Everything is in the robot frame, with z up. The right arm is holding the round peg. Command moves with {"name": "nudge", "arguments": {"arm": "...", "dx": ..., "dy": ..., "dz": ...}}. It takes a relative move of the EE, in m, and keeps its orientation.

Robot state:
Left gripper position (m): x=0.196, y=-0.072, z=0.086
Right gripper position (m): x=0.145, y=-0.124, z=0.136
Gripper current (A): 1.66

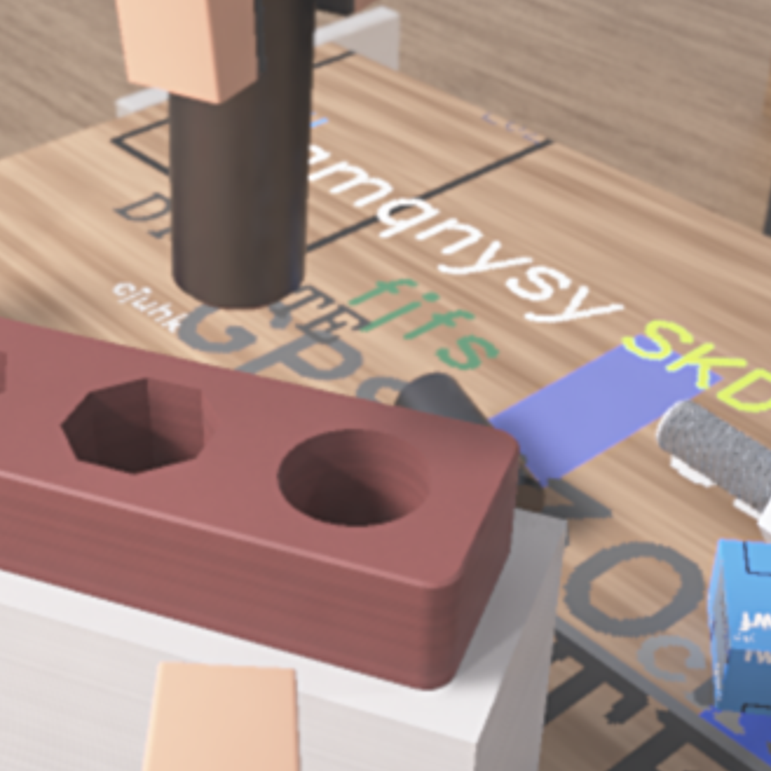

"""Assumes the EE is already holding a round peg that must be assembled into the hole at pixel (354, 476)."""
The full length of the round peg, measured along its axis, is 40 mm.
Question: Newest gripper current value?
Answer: 1.66 A
